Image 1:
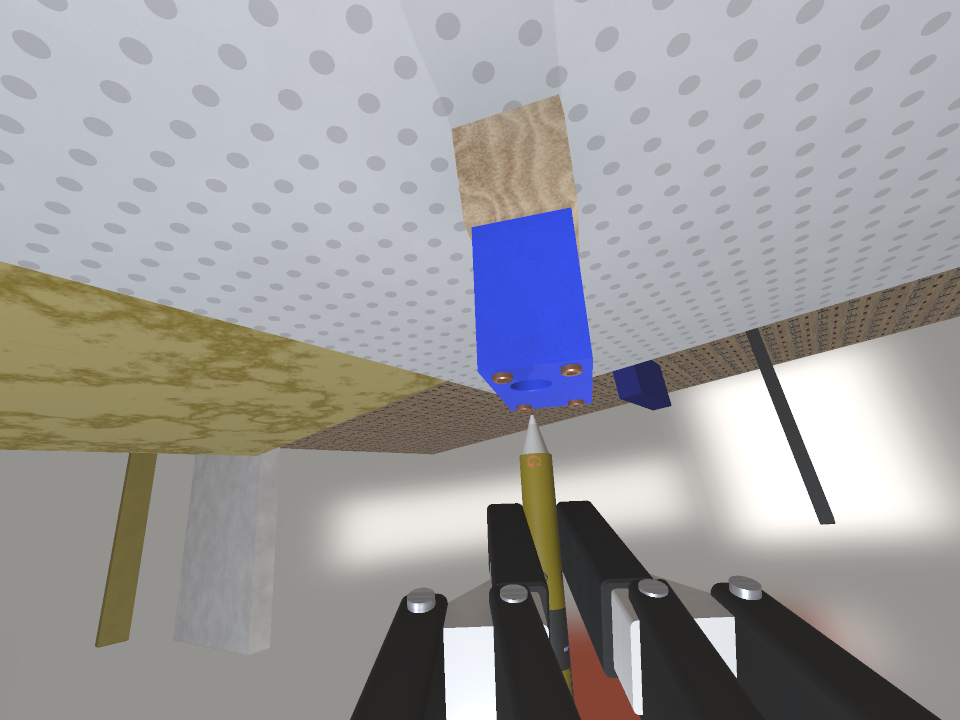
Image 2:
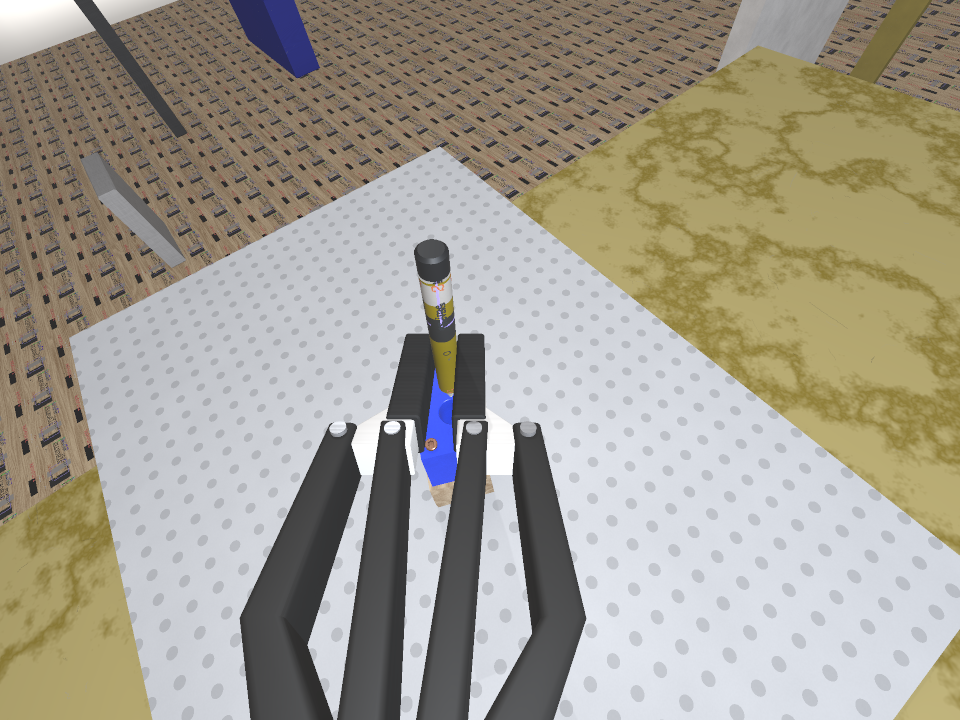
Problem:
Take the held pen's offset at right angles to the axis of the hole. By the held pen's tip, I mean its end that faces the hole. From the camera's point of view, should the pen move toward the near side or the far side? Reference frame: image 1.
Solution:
Toward the near side.

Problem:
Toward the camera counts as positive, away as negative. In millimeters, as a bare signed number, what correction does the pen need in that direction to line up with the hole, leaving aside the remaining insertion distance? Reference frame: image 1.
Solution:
3.8
